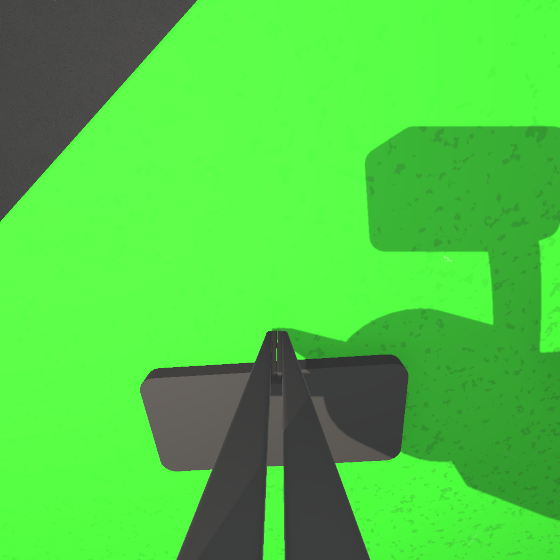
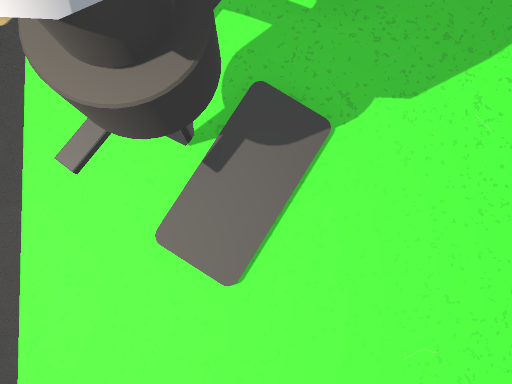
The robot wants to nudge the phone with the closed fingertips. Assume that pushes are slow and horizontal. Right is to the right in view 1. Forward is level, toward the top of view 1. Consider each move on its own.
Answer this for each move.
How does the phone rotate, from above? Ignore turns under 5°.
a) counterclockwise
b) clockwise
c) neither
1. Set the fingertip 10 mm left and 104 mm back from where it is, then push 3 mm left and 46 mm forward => b
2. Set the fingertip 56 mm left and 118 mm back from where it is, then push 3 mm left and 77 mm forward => b
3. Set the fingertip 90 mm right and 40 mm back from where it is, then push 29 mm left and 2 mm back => c
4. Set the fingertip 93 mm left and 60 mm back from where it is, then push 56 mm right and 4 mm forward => c
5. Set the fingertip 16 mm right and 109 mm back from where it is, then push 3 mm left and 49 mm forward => a
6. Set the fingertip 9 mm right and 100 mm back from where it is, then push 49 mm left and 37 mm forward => b
